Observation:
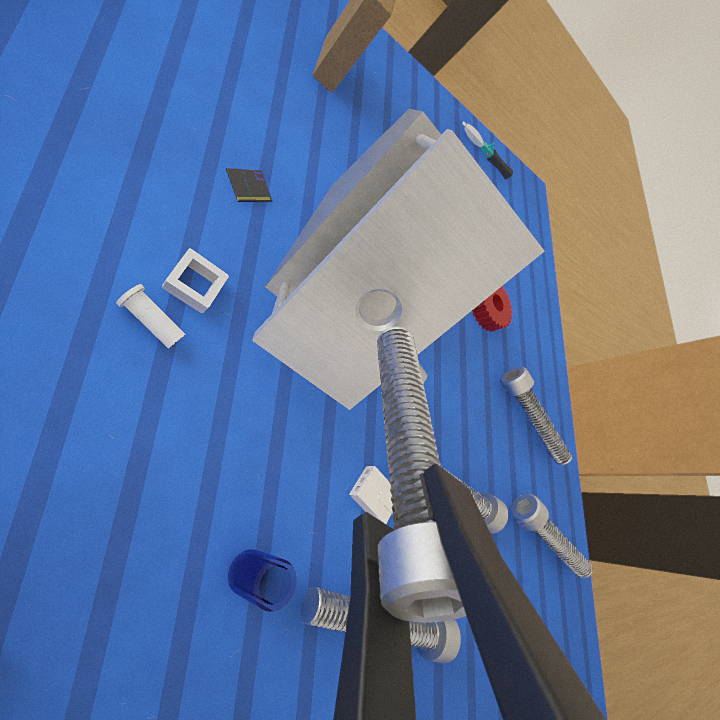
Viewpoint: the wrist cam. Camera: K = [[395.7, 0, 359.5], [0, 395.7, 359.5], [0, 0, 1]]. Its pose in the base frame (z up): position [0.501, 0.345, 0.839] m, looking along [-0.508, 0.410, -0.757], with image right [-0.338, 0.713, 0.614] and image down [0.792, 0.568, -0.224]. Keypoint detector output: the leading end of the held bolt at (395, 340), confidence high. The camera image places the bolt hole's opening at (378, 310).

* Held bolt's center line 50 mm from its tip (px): (409, 436)
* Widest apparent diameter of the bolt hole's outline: 39 px
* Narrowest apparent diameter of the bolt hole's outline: 35 px
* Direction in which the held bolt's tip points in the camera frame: [-0.03, -0.66, 0.75]
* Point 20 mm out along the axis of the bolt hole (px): (382, 333)
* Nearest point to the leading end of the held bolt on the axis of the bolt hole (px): (380, 323)
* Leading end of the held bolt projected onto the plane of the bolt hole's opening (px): (392, 327)
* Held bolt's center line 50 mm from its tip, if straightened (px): (412, 422)
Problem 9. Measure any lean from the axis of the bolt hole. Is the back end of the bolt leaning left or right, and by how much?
Left, 2°
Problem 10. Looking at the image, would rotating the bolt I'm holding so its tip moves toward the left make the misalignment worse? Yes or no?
No
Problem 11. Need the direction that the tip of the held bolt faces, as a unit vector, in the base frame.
[-0.89, -0.08, -0.44]
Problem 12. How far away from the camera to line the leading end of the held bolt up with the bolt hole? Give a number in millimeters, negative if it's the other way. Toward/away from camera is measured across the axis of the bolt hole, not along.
-9
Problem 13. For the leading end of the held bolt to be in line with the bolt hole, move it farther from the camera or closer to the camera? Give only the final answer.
Closer
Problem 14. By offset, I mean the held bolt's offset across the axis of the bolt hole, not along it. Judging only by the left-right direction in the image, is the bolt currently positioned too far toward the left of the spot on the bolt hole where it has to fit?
No
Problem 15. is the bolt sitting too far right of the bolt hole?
yes
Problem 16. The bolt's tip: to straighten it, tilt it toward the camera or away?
Away, by 7°.
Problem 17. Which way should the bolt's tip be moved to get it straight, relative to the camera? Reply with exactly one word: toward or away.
away
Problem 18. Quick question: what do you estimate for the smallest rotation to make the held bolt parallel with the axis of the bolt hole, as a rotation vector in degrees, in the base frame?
[2, -6, -4]
